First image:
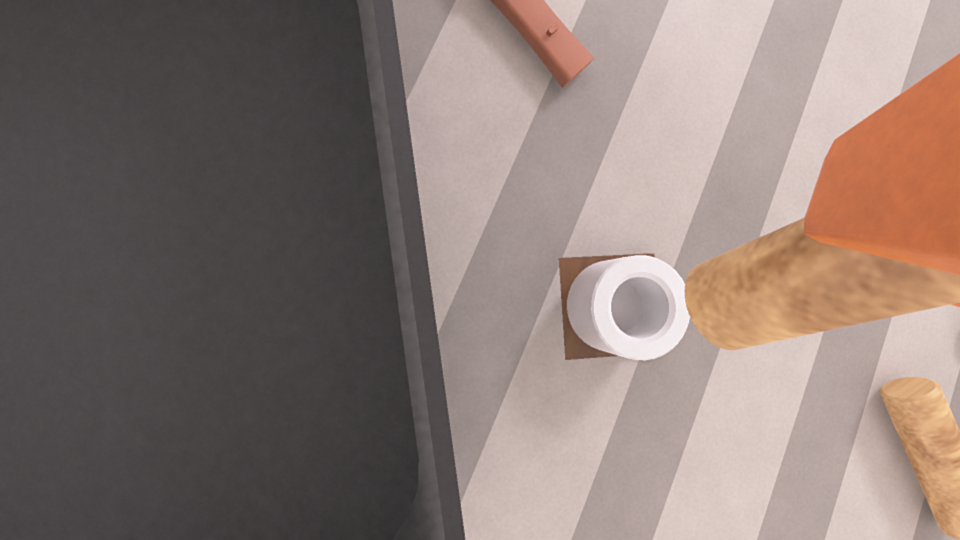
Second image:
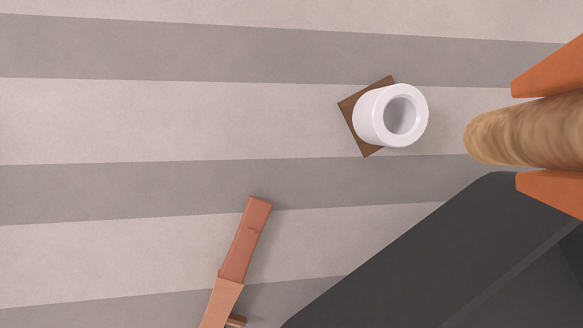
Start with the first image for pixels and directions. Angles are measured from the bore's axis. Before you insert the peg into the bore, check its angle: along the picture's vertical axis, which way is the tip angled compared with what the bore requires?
Down
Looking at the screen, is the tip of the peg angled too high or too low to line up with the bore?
Too low
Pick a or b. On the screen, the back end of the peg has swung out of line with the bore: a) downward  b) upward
b
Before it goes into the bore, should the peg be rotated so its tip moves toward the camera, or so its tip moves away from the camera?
It should be rotated so its tip moves away from the camera.
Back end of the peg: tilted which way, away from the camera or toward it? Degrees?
Away from the camera, 13°
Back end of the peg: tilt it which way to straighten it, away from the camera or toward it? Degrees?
Toward the camera, 13°
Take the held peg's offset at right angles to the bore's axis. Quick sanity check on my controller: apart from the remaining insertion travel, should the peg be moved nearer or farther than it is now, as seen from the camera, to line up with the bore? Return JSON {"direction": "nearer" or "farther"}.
{"direction": "farther"}
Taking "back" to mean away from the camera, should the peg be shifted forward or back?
back
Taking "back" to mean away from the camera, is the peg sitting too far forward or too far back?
too far forward
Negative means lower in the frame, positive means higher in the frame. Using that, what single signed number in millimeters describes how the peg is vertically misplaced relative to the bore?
+0.8 mm
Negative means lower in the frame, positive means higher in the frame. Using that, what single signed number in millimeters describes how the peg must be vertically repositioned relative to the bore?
-0.8 mm
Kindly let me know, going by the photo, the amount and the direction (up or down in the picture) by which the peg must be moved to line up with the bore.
Down, 0.8 mm
